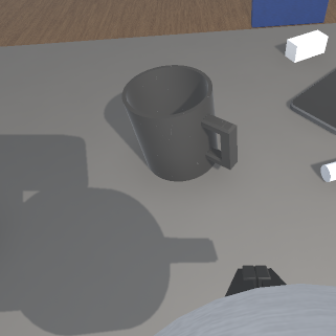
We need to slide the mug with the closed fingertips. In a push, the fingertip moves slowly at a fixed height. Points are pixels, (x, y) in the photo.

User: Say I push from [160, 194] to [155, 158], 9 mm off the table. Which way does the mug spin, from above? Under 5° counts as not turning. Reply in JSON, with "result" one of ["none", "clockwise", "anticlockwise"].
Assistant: {"result": "clockwise"}
